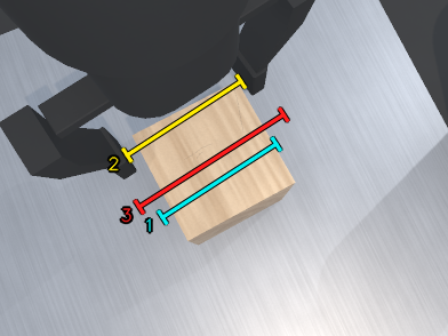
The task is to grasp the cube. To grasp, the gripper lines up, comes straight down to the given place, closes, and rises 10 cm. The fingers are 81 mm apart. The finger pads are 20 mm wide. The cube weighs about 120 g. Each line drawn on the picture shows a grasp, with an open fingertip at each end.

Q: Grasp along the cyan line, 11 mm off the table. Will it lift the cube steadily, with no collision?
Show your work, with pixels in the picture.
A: Open fingertips: [162, 217] and [276, 144]
Way in: clear.
The fingers overlap it by 48 mm from their tips.
Width at the pads: 59 mm
Once gripped, the pads press on it about 5° from head-on.
Weight: about 120 g
Center of mass: [215, 171], 3 mm horizontally from the middle of where it's gripped
The pads can hold that.
Answer: Yes.
